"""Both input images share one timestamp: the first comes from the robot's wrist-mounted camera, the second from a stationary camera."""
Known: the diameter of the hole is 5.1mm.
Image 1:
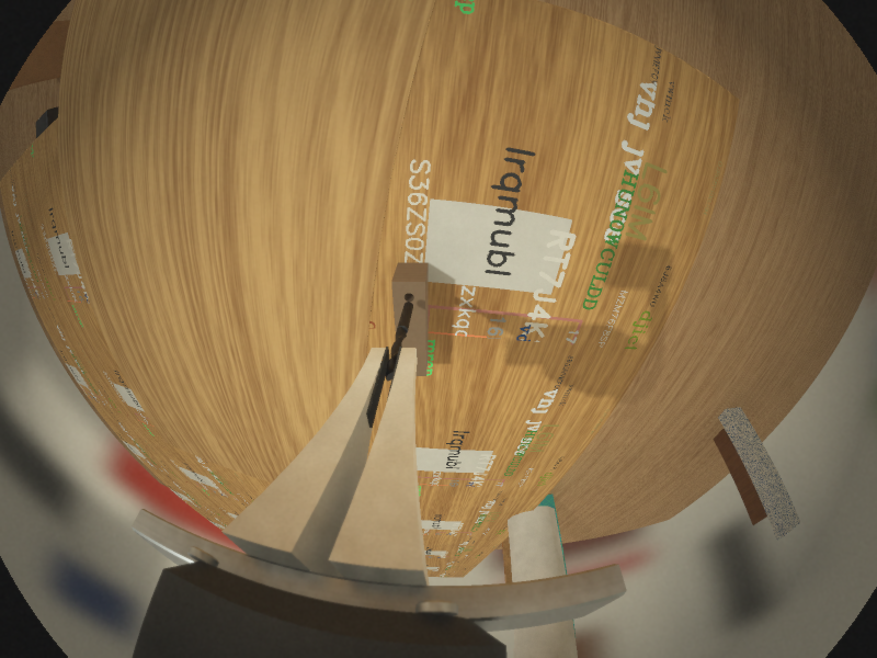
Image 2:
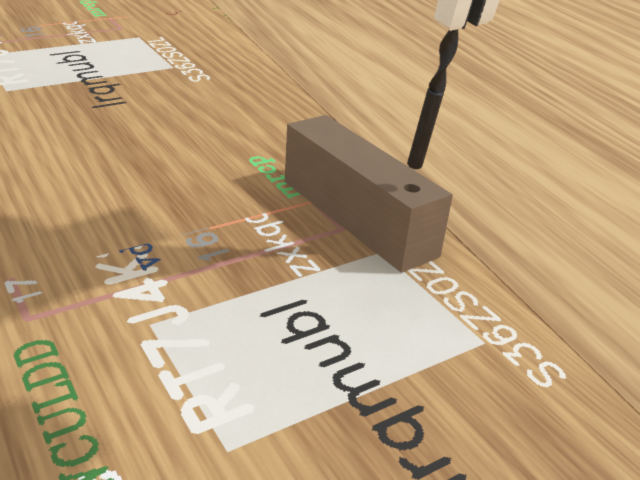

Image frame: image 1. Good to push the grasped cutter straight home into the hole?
Not yet. Tilt the grasped cutter's back end 8° to the far side, pivoting on its leading end. Move the grasped cutter 0.5 mm left. Then slide it straight in.
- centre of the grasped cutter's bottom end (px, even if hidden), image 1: [408, 305]
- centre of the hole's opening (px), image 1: [409, 297]
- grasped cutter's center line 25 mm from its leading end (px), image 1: [402, 331]
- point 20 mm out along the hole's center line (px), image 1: [404, 320]
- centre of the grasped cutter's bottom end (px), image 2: [414, 165]
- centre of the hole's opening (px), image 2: [412, 188]
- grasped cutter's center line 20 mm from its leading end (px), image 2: [431, 105]
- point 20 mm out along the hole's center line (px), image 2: [421, 126]
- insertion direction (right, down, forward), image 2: [-0.07, 0.83, 0.56]
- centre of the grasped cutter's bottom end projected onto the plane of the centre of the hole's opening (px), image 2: [410, 188]
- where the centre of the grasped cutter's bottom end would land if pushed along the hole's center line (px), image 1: [410, 297]
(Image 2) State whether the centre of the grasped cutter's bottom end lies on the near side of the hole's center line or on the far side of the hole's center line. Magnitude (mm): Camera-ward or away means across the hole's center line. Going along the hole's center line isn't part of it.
0.4 mm to the near side
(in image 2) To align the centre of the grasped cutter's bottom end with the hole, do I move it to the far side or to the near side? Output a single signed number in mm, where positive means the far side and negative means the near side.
+0.4
